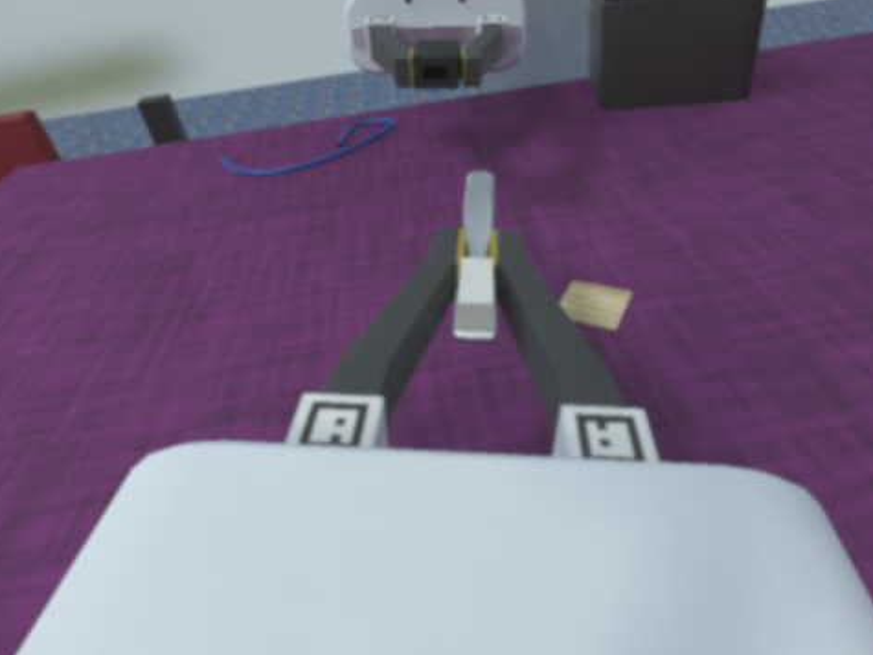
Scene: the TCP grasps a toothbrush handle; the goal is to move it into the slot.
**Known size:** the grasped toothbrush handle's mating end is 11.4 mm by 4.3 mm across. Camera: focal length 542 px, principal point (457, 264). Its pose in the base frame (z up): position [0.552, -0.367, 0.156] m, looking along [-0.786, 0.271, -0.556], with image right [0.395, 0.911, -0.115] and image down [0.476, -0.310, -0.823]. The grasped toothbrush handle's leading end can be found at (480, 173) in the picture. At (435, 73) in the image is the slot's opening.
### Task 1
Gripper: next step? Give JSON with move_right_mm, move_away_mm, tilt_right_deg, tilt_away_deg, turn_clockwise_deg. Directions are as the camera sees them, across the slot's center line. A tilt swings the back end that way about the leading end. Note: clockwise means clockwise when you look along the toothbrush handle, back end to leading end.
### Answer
{"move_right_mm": -25.5, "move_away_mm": -23.0, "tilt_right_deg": 1, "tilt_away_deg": 0, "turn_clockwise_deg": -1}

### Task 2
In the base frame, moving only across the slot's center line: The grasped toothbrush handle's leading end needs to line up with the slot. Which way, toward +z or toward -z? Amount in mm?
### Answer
+z, 28.1 mm

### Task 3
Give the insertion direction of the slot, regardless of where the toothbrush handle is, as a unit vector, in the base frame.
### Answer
[-0.90, 0.43, 0.00]

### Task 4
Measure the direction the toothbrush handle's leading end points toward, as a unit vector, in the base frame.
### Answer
[-0.90, 0.44, 0.00]

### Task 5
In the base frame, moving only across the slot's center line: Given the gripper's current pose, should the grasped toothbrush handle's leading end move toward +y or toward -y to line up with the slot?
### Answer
-y
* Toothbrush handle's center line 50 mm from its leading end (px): (478, 235)
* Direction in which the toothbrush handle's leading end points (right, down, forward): [0.05, -0.56, 0.82]
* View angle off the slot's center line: 15 deg

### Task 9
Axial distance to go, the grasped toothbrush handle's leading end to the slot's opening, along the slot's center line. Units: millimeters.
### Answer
Can't tell exactly at this size: probably 43 to 72 mm. A closer look would settle it.
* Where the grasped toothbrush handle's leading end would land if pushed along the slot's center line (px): (480, 124)
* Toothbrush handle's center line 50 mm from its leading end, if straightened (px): (480, 234)
